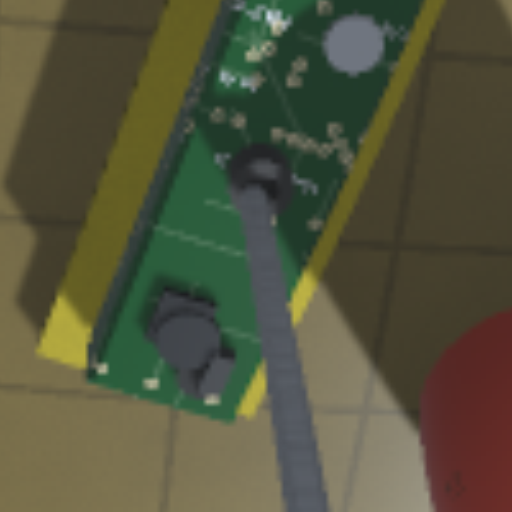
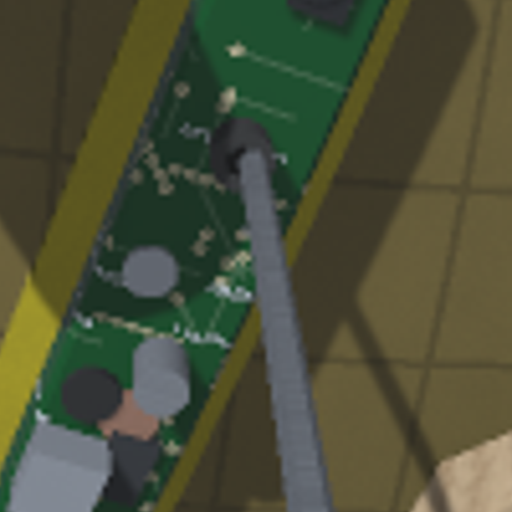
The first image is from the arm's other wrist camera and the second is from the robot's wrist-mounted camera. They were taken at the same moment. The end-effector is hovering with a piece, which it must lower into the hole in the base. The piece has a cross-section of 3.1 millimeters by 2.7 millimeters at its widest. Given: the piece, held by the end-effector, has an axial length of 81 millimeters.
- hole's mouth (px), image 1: [261, 191]
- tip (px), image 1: [253, 198]
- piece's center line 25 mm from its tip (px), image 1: [273, 310]
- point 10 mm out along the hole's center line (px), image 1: [267, 234]
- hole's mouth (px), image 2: [243, 162]
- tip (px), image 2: [253, 162]
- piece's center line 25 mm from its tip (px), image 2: [272, 277]
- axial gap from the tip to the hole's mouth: 0.9 mm
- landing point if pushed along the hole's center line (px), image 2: [252, 159]
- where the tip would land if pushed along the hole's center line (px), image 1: [252, 194]
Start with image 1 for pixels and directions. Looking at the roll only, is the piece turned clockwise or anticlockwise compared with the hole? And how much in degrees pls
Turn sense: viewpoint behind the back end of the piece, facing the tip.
Can't tell exactly from this view: somewhere between 7° clockwise and 39° anticlockwise. A closer look or another angle would help.
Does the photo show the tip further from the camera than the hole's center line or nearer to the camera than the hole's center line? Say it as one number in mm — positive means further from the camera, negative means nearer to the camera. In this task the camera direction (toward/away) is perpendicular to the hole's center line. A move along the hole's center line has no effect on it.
0.3
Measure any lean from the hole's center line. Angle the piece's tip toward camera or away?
toward
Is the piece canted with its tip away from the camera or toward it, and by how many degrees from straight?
Tip away from the camera, 2°
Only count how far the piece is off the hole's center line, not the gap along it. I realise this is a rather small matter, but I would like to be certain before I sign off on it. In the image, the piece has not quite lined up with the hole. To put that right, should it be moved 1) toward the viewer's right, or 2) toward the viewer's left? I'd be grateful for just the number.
1
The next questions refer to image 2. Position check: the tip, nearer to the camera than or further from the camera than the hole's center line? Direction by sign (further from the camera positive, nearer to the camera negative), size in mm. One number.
-0.2
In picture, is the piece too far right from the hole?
Yes
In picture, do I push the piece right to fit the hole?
No
